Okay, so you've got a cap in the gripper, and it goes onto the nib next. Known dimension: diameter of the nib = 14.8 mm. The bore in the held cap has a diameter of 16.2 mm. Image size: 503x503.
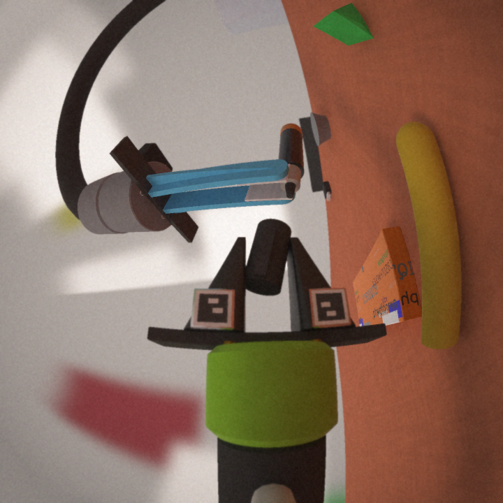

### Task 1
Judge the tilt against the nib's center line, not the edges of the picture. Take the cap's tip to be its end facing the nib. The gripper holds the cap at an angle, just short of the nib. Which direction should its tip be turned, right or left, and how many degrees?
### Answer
Left, 6 degrees
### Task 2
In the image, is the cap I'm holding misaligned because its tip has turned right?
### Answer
Yes
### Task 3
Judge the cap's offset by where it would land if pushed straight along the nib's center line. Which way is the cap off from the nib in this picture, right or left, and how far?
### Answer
Left, 8 mm
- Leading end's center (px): (274, 229)
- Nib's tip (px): (290, 196)
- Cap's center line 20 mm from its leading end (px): (267, 260)
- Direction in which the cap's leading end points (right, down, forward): [0.23, -0.83, 0.50]
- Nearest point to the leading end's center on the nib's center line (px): (288, 231)
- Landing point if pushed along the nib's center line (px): (277, 194)
